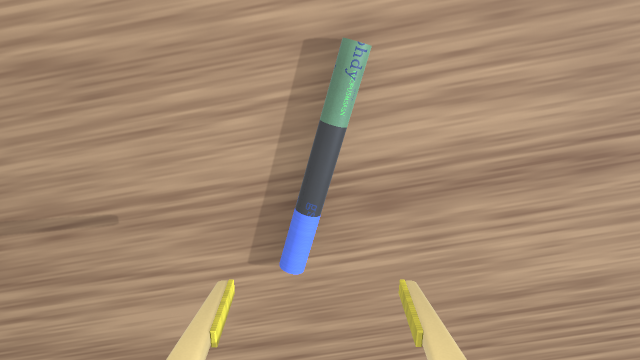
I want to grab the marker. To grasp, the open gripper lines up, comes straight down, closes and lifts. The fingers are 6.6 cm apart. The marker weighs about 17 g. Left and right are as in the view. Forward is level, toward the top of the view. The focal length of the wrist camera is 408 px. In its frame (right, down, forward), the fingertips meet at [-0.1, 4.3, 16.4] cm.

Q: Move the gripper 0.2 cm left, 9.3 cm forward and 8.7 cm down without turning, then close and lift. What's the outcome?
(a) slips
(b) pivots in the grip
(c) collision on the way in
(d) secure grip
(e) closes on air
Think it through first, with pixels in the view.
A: Open fingertips: [251, 41] and [375, 41]
Their height above the table: 0.6 cm
Way in: clear.
The fingers overlap it by 1.0 cm from their tips.
Width at the pads: 1.6 cm
Once gripped, the pads press on it head-on.
Weight: about 17 g
Center of mass: [321, 165], 6.9 cm horizontally from the middle of where it's gripped
The pads can hold that.
Answer: d
